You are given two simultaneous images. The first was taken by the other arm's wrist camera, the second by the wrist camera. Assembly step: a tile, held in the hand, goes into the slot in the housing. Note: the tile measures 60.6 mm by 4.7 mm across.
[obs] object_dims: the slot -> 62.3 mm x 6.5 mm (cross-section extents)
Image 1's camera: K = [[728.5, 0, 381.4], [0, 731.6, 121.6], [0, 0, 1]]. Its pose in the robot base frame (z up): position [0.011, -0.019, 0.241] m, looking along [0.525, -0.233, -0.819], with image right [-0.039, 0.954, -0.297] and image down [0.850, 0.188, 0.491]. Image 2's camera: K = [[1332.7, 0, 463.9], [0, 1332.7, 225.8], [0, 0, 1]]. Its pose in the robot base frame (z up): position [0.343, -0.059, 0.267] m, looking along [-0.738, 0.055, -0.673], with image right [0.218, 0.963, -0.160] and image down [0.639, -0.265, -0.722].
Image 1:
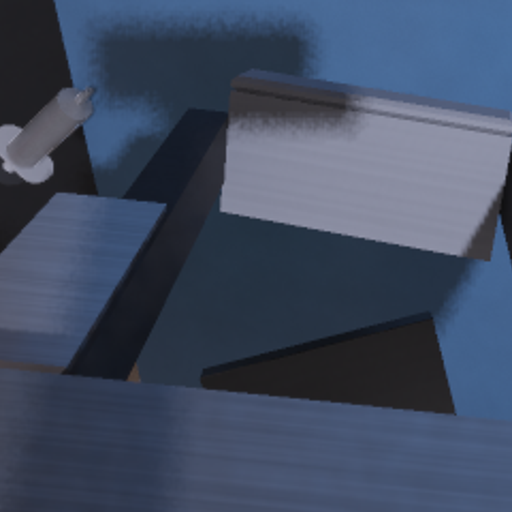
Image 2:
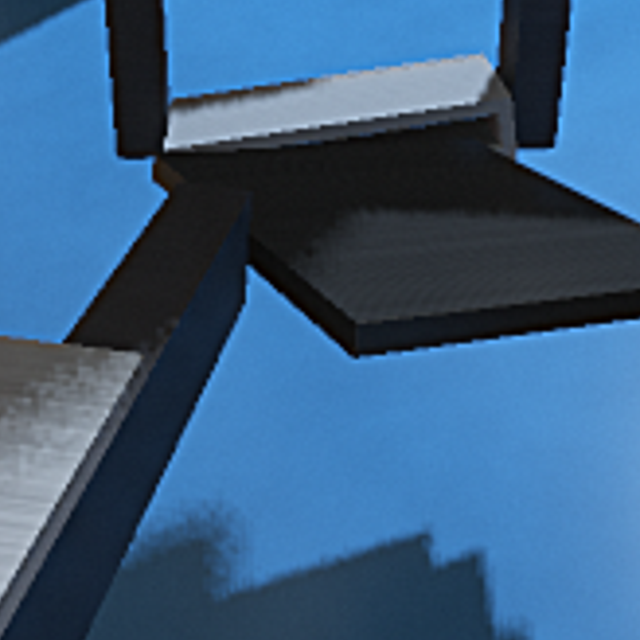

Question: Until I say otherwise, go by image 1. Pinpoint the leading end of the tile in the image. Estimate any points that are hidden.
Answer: (316, 343)
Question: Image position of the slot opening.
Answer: (357, 226)
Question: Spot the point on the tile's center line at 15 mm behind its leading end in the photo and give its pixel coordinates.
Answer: (331, 395)
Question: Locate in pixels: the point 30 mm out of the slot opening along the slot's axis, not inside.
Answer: (343, 330)
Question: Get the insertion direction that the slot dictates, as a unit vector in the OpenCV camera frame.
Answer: [0.13, -0.96, -0.24]
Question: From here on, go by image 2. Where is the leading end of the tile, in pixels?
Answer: (321, 157)
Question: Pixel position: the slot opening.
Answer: (344, 154)
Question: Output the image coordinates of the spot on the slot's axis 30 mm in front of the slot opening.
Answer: (357, 209)
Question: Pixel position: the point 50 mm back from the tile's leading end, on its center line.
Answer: (463, 248)
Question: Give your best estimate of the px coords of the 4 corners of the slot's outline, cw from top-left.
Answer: (184, 163), (496, 116), (499, 146), (190, 193)
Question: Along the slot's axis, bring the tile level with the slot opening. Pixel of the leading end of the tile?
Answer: (312, 109)
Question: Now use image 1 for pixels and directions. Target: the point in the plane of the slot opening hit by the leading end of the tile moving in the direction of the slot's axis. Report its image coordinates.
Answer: (329, 237)
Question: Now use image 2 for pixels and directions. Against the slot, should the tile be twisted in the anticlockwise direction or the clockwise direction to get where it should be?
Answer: anticlockwise
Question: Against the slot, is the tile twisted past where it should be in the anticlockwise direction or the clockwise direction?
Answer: clockwise
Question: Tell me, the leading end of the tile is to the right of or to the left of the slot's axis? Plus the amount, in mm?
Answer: left, 4.4 mm
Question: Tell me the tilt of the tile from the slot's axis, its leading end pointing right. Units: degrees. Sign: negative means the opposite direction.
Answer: -21.2
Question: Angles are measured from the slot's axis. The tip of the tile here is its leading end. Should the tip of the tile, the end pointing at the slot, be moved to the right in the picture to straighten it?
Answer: Yes
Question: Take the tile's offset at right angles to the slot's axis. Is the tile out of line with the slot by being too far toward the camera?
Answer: Yes
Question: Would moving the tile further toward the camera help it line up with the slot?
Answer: No
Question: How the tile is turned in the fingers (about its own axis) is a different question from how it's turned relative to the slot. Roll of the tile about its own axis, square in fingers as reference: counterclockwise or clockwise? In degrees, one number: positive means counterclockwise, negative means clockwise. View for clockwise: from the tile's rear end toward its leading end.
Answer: 2.1
